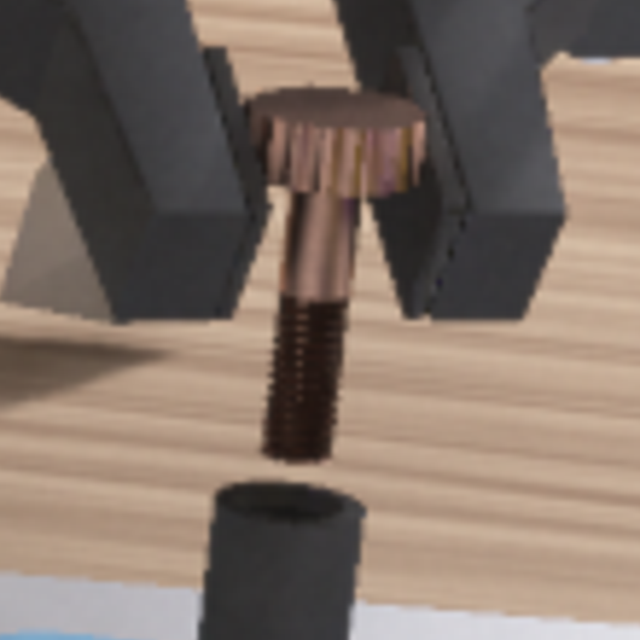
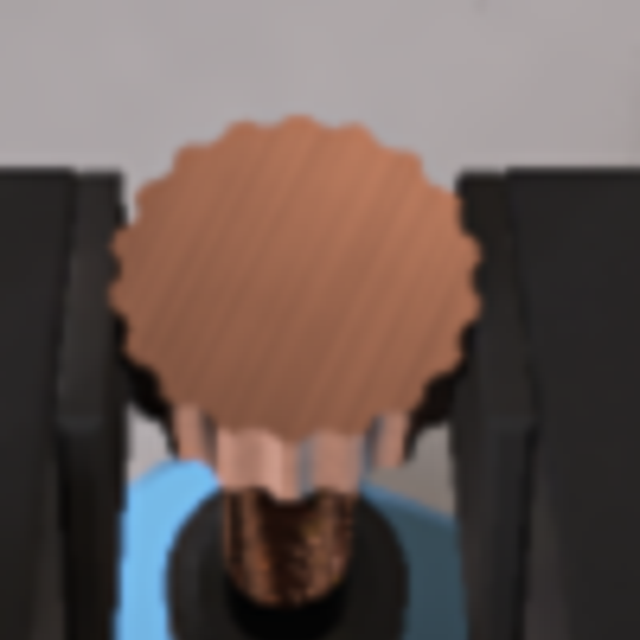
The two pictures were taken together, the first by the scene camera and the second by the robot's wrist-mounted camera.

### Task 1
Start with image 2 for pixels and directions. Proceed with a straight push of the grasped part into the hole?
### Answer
Yes. It's lined up and straight, so guide it straight in.
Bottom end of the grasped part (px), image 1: x=295, y=455
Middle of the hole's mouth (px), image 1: x=289, y=503
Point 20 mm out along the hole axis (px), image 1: x=324, y=219
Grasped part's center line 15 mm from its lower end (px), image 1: x=320, y=242
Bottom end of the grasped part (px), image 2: x=286, y=550
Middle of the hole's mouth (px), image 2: x=286, y=581
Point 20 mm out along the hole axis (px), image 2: x=288, y=375
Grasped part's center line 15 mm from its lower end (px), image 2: x=291, y=393
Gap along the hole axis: 3.4 mm
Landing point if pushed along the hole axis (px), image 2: x=286, y=580
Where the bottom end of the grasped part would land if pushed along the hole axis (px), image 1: x=289, y=503
